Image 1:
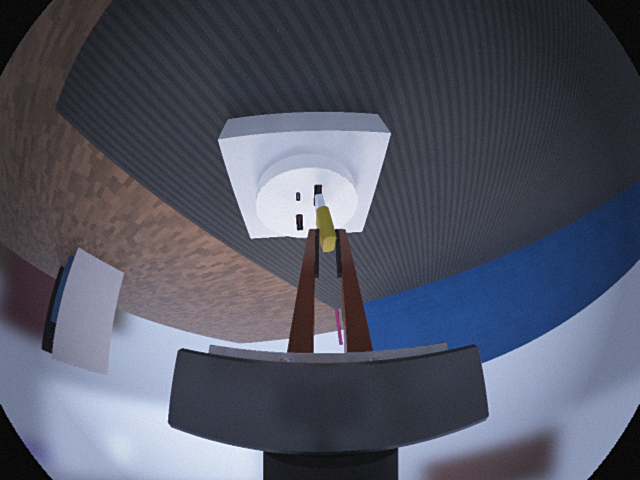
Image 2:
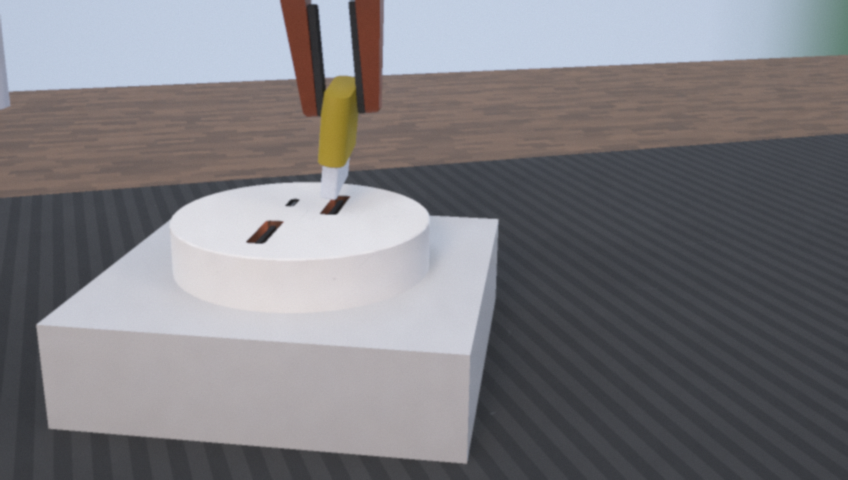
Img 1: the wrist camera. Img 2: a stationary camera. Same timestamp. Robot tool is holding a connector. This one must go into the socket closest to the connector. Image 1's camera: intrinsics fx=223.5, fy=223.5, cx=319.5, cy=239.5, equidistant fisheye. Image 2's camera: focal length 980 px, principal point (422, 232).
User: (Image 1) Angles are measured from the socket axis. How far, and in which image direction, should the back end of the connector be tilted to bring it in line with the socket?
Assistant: 6° to the left
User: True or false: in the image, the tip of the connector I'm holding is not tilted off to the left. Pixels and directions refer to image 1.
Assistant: False
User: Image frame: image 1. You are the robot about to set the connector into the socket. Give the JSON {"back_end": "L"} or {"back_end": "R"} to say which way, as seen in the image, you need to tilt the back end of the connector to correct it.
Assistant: {"back_end": "L"}
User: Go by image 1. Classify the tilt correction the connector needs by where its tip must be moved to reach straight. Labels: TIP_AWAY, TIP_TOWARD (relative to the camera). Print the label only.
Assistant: TIP_AWAY
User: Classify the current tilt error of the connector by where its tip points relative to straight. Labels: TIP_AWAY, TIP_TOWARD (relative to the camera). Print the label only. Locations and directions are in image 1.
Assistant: TIP_TOWARD
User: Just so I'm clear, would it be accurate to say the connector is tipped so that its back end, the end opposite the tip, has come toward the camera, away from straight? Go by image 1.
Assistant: No
